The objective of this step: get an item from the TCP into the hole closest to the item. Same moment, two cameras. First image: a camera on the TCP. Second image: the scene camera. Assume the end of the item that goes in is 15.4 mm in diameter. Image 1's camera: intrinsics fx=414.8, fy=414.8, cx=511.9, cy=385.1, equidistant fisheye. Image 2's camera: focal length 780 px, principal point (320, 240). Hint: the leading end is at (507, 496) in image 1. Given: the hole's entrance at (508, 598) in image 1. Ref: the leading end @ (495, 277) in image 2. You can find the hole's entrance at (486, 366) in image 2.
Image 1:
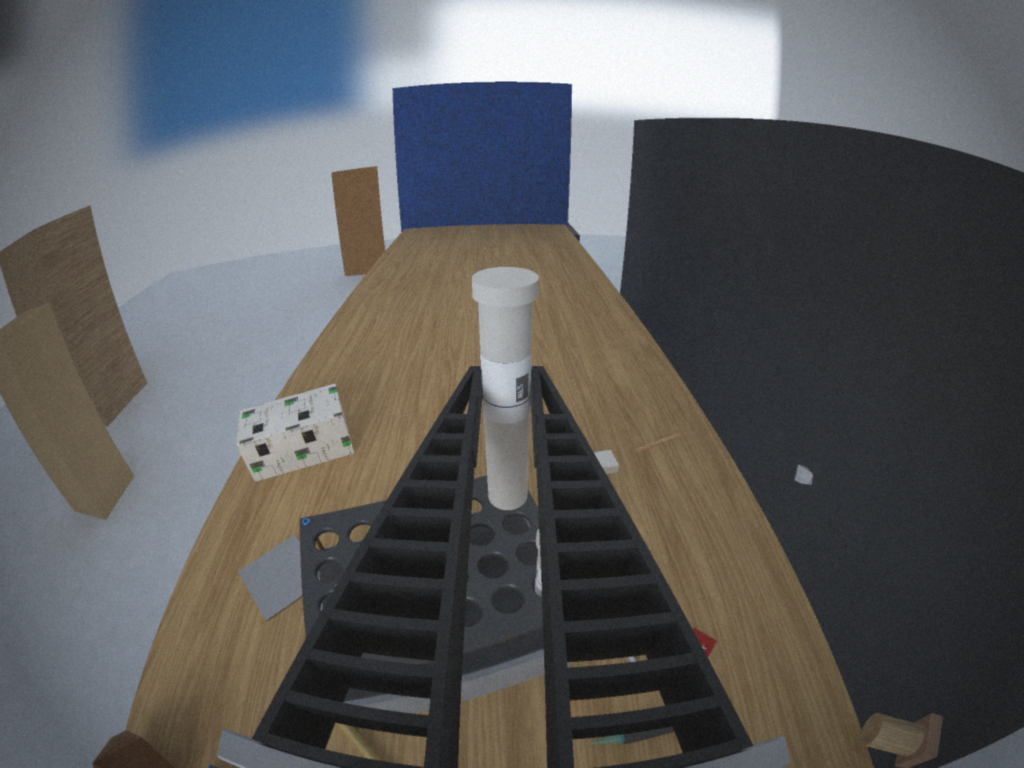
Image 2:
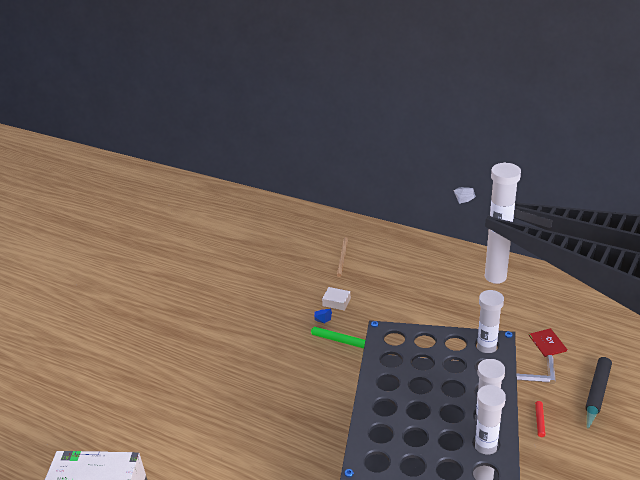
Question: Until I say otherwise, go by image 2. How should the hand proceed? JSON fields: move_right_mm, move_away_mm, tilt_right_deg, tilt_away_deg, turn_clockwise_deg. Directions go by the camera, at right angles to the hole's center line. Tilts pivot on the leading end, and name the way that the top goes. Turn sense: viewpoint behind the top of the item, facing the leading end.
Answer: {"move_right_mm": 0.3, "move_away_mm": -0.7, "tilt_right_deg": 0, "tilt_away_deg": 0, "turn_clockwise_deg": 0}
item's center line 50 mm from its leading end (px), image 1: (506, 394)
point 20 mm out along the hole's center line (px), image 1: (507, 582)
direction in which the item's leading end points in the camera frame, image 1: [0.00, 0.83, 0.56]
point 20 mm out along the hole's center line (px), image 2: (488, 348)
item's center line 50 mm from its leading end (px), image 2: (501, 220)
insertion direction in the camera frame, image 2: [0.06, 0.80, 0.60]
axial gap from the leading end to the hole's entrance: 89.9 mm
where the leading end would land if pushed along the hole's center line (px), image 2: (486, 366)
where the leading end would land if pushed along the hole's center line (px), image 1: (509, 597)
